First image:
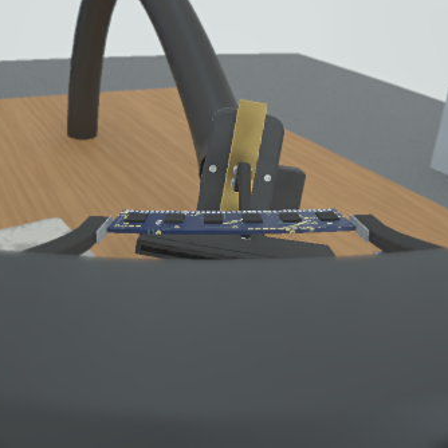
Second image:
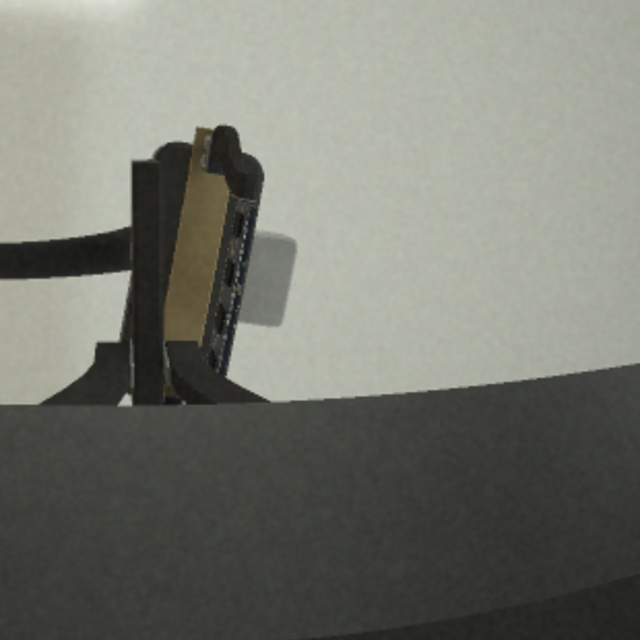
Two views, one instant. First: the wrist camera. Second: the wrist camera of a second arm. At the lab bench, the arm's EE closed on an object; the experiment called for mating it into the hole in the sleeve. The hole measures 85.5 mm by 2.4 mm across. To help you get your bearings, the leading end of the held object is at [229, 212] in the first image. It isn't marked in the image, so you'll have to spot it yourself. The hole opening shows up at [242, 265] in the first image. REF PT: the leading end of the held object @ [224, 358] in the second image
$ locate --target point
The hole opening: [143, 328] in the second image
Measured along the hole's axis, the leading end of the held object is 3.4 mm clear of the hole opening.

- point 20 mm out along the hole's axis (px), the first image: [245, 283]
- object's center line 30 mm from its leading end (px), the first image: [232, 231]
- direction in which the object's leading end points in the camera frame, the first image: [0.00, 0.02, 1.00]
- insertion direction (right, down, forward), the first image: [0.00, -0.01, 1.00]
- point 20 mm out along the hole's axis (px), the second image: [142, 312]
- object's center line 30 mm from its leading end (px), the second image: [215, 332]
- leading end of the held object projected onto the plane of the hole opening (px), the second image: [226, 362]
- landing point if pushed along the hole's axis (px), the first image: [229, 210]

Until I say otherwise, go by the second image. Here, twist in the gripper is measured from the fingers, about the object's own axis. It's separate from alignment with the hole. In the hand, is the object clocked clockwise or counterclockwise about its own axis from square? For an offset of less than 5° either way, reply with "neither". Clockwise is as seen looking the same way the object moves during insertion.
neither

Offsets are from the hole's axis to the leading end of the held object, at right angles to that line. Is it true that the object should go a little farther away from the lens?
No

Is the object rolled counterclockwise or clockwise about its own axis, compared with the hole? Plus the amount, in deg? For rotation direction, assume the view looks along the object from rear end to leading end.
counterclockwise, 10.1°

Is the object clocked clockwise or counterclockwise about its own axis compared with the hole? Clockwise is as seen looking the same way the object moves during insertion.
counterclockwise
